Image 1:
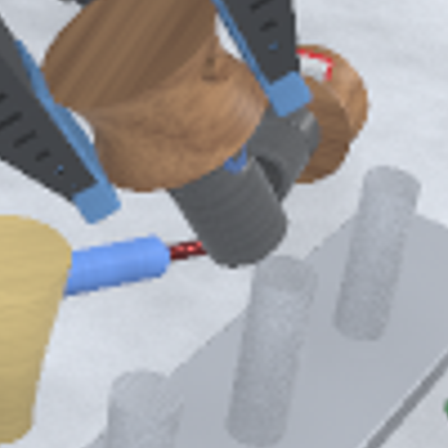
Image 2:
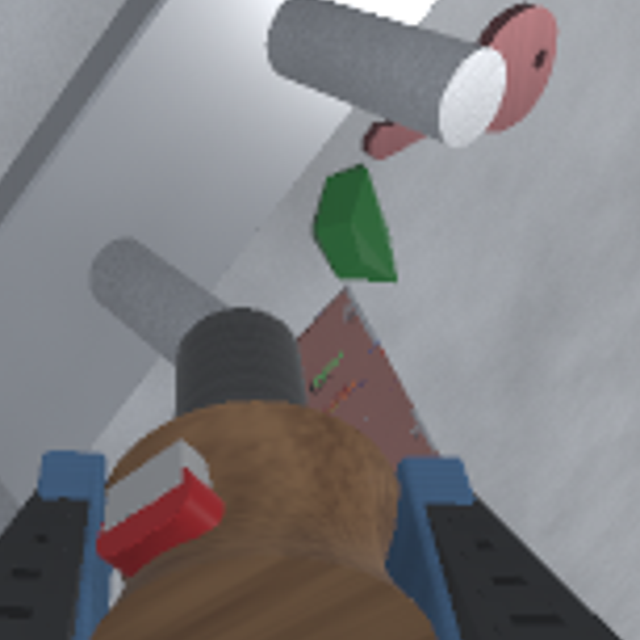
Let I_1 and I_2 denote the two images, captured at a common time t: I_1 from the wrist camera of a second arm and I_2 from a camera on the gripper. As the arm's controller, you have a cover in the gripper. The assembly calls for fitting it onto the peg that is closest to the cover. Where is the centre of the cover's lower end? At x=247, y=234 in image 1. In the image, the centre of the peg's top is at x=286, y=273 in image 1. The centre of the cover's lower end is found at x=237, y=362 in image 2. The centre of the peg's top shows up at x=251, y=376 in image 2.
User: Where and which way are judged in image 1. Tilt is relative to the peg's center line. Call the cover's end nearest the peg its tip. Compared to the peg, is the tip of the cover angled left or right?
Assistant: Right.

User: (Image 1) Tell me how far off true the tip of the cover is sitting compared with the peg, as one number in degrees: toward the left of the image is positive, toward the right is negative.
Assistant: -29°

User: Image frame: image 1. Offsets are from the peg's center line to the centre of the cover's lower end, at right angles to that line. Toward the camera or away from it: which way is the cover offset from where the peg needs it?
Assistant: Away

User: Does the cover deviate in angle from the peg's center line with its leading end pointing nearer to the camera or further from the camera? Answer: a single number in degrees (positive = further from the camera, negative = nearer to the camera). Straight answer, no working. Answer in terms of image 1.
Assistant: 17

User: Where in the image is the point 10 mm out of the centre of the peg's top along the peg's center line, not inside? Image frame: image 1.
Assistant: x=294, y=231

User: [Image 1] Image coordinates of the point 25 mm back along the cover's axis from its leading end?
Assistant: x=195, y=148

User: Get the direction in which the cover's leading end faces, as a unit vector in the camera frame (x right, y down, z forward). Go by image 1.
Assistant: [0.50, 0.52, 0.69]

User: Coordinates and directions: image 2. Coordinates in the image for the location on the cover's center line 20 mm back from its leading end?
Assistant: x=243, y=454

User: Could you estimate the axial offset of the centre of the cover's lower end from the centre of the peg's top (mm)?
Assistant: 4.8

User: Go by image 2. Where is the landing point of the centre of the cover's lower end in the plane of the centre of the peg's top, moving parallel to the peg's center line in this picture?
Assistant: x=218, y=347

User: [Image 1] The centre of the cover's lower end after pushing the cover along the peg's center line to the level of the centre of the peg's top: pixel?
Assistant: x=244, y=254

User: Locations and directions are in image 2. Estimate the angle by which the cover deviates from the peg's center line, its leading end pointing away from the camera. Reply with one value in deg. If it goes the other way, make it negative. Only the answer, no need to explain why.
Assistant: 23

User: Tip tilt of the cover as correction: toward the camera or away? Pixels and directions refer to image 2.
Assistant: As correction, the tip should be tilted 23° toward the camera.
